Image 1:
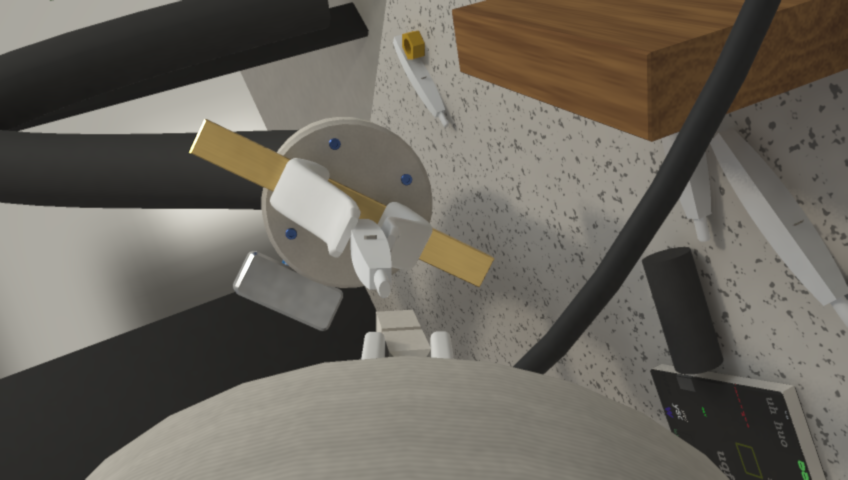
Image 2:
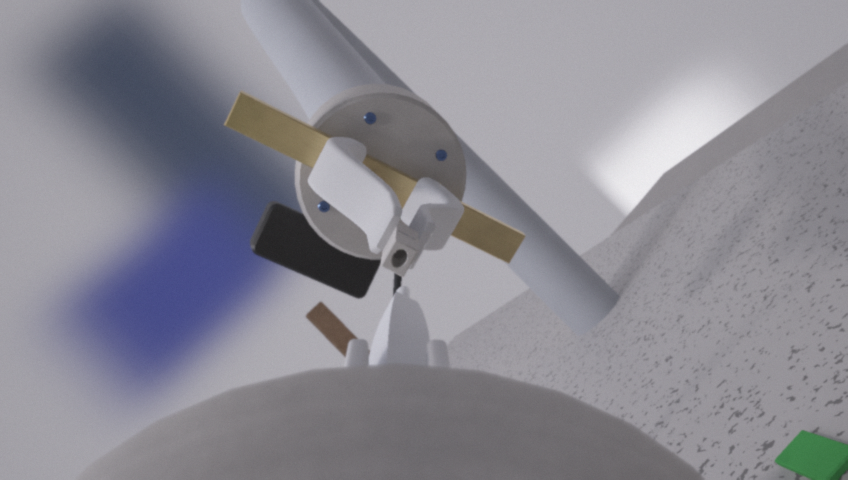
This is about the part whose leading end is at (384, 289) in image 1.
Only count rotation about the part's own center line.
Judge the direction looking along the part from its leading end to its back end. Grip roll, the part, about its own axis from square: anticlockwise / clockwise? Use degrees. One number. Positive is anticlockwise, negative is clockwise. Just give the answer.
27
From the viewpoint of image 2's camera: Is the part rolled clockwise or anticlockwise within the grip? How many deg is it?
27 deg clockwise
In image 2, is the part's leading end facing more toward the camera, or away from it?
Away
